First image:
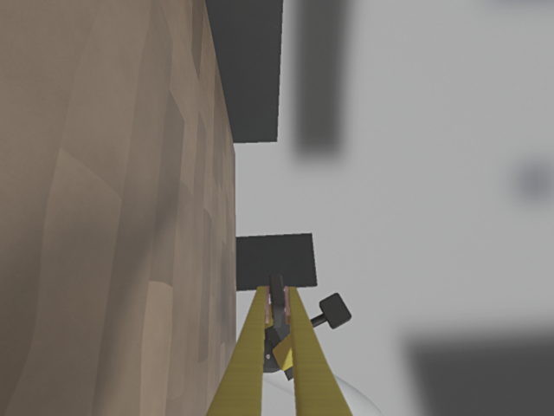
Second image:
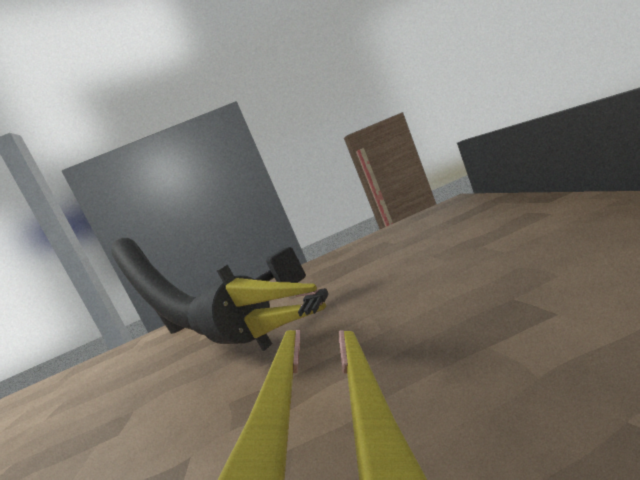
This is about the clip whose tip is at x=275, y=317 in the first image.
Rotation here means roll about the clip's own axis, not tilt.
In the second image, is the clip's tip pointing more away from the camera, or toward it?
Toward
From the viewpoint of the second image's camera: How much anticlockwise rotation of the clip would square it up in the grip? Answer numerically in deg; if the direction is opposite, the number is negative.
7
